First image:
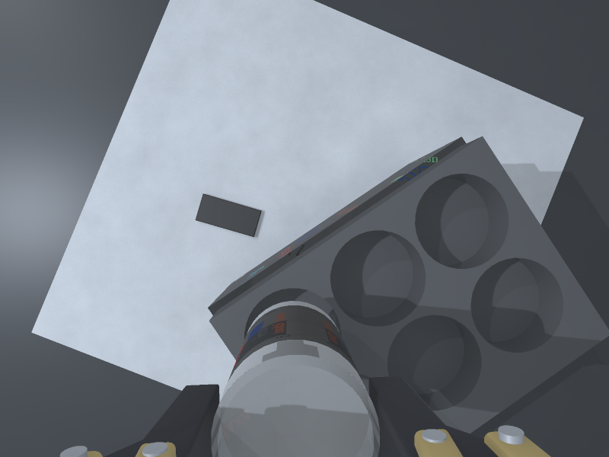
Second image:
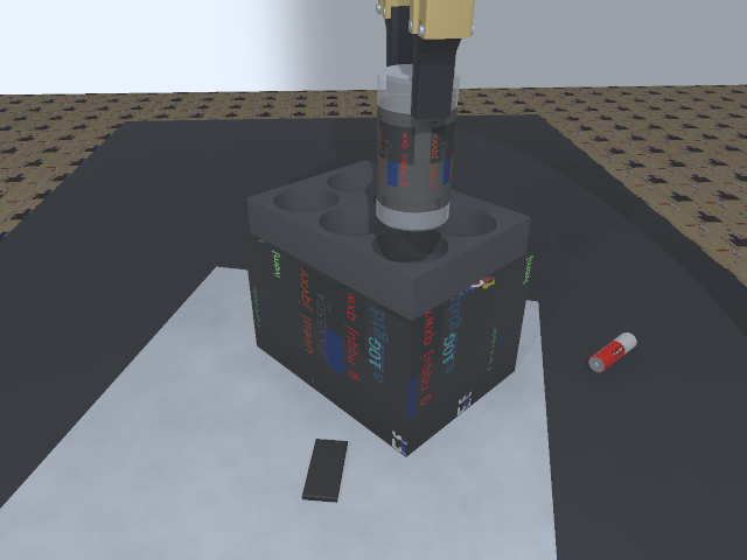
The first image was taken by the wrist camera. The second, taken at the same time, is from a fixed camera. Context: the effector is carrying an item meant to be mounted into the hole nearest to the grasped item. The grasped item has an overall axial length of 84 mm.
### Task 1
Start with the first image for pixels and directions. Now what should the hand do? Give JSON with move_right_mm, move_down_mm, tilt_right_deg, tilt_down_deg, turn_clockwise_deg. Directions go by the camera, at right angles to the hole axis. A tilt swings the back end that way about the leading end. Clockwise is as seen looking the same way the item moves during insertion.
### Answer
{"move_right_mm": 0.3, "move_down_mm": -0.5, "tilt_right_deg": 1, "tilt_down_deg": 0, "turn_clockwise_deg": 0}

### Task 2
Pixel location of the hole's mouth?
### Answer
[293, 336]

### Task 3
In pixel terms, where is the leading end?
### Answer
[293, 348]

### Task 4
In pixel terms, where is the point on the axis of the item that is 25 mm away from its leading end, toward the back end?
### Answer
[293, 366]

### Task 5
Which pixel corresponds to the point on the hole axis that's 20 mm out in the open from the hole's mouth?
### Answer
[293, 348]

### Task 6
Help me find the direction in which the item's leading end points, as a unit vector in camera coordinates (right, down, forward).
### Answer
[-0.03, 0.00, 1.00]

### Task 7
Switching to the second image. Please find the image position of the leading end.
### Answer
[412, 216]

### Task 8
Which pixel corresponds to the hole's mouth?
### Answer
[410, 245]

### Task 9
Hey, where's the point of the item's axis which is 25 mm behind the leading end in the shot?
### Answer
[413, 177]

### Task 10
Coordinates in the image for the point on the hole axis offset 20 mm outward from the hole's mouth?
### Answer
[411, 215]

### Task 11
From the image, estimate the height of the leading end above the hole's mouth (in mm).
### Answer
19 mm

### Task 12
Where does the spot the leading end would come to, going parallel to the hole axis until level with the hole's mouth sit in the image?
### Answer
[411, 245]

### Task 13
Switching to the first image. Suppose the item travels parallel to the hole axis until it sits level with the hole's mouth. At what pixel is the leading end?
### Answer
[292, 337]
